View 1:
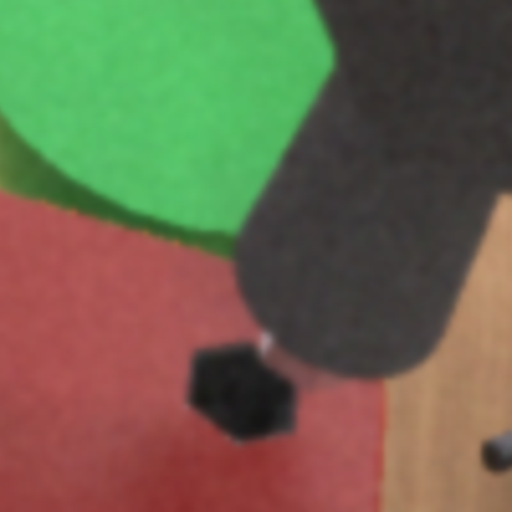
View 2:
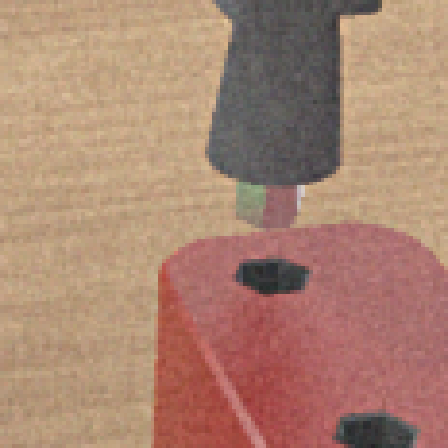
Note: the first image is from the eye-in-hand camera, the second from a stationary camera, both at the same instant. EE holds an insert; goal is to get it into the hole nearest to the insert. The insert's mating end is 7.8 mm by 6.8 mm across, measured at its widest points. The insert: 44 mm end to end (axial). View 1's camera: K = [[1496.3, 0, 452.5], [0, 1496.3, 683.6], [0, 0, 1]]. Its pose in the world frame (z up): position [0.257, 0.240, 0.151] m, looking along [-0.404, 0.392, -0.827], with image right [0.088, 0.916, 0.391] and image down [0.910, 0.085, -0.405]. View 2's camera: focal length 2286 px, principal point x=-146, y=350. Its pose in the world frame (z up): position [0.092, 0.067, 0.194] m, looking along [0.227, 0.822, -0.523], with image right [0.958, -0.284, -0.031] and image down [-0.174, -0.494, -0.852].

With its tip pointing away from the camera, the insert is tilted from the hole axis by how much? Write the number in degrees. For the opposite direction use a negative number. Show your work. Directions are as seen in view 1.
If it were straight, the insert would be seen about 41° from end-on
It's seen about 40° from end-on
Its back end leans 41 - 40 = 1° toward the camera, so its tip points away from the camera
Final answer: 1
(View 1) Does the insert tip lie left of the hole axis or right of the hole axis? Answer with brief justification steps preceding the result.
Tip at x=310, y=348, hole at x=244, y=391
Gap along the axis ≈ 6.2 mm
Pushed straight in, it lands at x=283, y=401
Its miss has a component of 39.3 px right
Scale that way ≈ 14.55 px/mm
Offset = 39.3 / 14.55 = 2.7 mm
Final answer: right
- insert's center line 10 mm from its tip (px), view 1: x=357, y=253
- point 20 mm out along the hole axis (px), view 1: x=337, y=198
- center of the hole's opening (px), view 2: x=272, y=275
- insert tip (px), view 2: x=267, y=214
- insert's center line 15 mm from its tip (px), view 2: x=279, y=91
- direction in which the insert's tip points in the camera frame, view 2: [0.01, 0.84, 0.54]
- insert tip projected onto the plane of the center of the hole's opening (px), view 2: x=263, y=263
